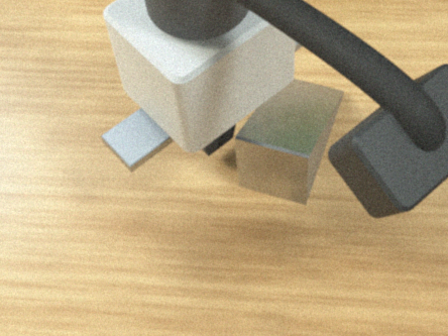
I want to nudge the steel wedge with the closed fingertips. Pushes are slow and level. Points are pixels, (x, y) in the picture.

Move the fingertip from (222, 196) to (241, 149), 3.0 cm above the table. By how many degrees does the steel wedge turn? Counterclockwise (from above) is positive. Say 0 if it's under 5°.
-16
